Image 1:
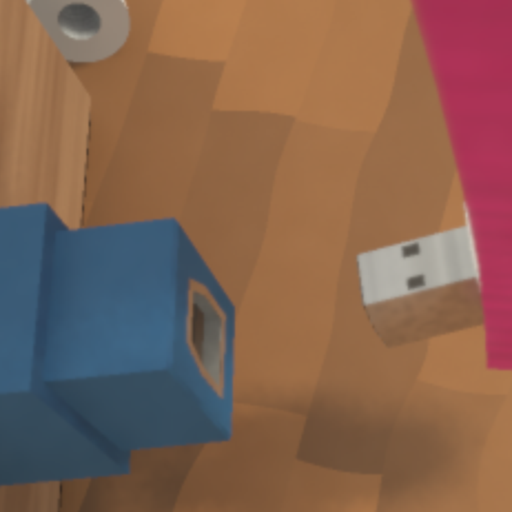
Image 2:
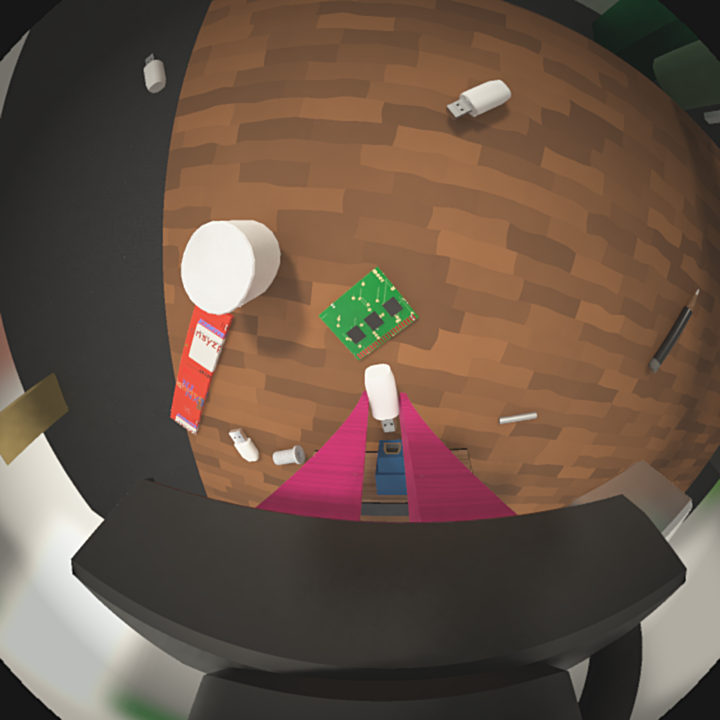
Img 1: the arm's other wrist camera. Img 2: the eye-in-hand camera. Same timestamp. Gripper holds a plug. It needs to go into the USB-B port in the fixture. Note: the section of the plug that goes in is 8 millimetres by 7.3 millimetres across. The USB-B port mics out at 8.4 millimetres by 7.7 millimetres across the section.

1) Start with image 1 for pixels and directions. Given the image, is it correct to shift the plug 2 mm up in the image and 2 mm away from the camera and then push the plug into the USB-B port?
Not yet. That move goes the wrong way. Tilt the plug's rear end 7.8° down in the image, pivoting on its leading end. Roll it 3.9° clockwise, as seen from its rear end. Shift the plug 2 mm down in the image and 2 mm away from the camera. Then slide it straight in.
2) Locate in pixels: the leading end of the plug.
[370, 298]
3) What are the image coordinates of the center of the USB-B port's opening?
[206, 334]
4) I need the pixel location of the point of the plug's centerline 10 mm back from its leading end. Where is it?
[464, 274]
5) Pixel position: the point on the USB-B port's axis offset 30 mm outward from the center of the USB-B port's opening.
[484, 305]
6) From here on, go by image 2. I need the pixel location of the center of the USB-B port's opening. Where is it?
[392, 448]
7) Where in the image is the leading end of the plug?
[389, 427]
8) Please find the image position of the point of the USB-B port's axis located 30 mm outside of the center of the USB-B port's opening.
[390, 408]
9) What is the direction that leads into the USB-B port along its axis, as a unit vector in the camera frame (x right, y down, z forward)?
[0.10, 0.90, 0.43]
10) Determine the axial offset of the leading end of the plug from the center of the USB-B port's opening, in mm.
18 mm
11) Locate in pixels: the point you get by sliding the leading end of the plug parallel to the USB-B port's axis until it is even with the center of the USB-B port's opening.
[391, 451]
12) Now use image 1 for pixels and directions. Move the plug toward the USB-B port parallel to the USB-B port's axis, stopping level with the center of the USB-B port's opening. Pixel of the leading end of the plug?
[197, 316]
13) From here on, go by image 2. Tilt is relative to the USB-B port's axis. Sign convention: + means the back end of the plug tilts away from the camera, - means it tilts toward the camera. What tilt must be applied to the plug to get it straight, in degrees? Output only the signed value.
+5.1
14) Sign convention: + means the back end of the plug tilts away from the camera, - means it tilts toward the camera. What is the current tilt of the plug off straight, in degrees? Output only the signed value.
-5.1
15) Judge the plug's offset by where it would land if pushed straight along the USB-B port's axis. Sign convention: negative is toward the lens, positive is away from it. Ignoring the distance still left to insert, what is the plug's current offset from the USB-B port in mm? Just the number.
-2
